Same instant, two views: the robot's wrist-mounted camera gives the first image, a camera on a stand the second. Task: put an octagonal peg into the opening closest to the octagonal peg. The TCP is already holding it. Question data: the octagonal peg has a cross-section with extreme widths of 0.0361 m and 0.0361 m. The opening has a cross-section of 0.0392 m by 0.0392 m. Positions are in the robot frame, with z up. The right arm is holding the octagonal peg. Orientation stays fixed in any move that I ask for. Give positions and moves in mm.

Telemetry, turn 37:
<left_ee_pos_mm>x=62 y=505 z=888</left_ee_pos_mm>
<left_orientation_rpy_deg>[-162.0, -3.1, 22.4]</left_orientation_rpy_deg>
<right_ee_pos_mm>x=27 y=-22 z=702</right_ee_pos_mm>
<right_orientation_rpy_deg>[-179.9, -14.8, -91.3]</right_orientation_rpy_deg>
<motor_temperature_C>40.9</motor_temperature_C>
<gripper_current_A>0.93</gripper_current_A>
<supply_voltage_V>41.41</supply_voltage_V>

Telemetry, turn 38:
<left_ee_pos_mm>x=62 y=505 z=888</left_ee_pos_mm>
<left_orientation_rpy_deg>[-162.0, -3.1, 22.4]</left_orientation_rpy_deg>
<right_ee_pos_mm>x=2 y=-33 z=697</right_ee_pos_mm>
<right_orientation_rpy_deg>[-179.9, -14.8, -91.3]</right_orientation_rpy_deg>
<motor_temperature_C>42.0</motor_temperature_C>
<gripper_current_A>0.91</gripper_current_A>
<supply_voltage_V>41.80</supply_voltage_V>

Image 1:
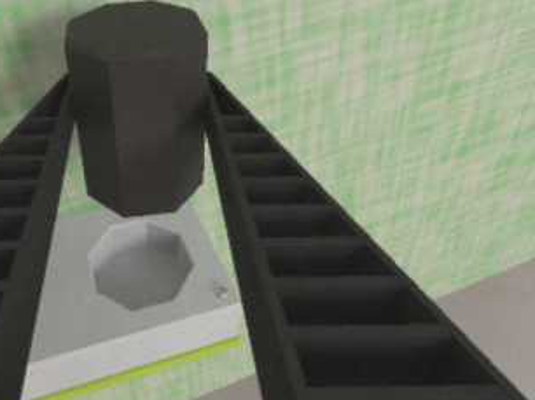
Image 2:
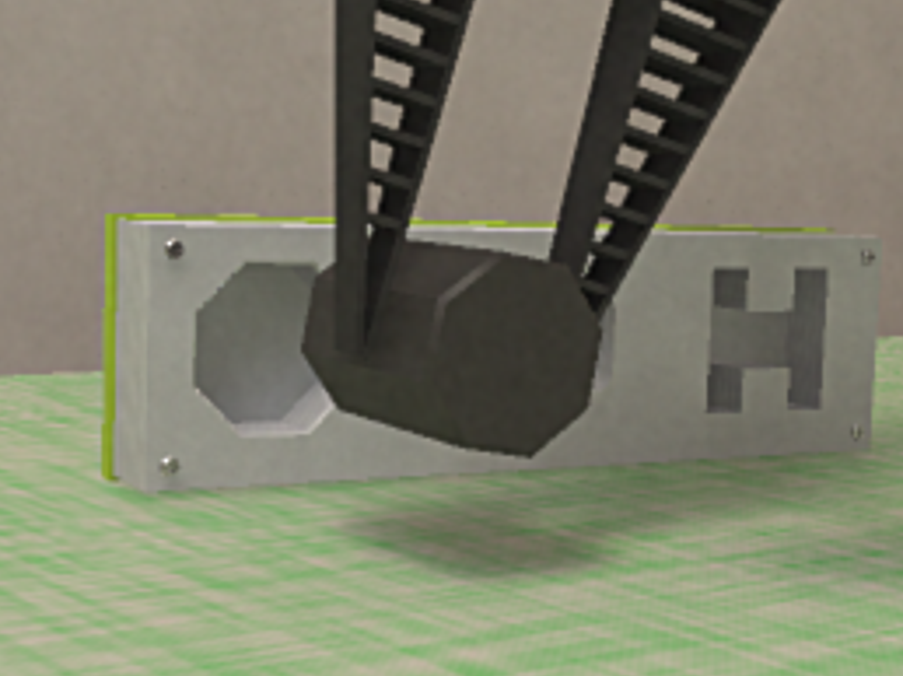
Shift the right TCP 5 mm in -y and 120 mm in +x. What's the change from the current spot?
x=120 y=-5 z=0
